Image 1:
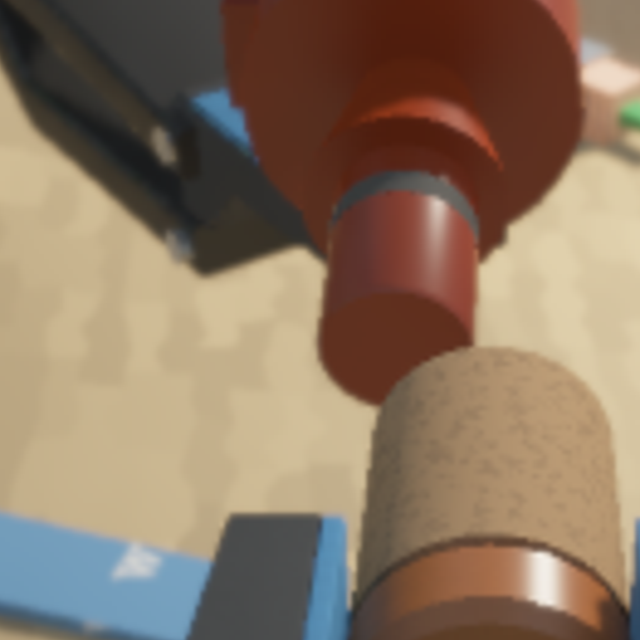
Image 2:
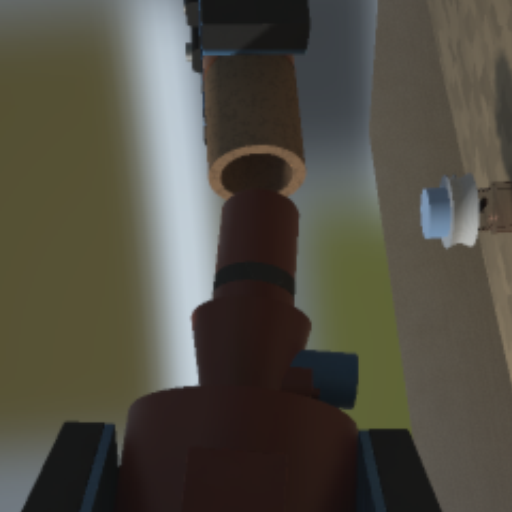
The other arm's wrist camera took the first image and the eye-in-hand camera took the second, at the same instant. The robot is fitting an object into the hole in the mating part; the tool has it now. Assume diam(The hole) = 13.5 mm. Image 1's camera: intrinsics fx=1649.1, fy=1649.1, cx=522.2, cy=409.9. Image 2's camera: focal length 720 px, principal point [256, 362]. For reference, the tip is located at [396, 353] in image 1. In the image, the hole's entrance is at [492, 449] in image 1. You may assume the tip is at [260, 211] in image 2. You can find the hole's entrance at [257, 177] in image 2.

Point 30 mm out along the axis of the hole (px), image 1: [494, 262]
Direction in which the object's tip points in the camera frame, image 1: [0.01, 0.66, -0.75]
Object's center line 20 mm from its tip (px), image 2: [251, 316]
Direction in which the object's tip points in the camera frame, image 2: [0.07, -0.92, 0.38]
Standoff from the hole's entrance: 12.9 mm
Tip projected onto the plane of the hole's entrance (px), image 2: [256, 149]
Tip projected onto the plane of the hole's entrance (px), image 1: [386, 442]
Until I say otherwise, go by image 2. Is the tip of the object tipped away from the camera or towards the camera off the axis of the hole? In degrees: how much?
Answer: 1° away
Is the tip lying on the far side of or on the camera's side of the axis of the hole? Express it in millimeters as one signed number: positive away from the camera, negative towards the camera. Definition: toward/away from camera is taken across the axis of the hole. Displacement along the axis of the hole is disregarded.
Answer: -8.0
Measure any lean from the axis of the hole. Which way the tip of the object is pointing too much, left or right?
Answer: It points too much to the right.
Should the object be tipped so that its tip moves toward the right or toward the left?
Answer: Its tip should move toward the left.
